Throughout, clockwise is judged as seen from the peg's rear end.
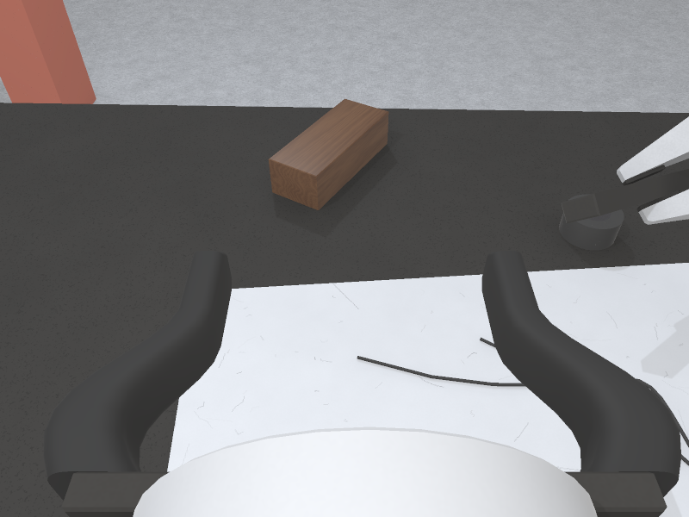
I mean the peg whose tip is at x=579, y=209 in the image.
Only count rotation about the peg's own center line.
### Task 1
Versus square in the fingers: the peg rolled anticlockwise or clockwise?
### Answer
anticlockwise
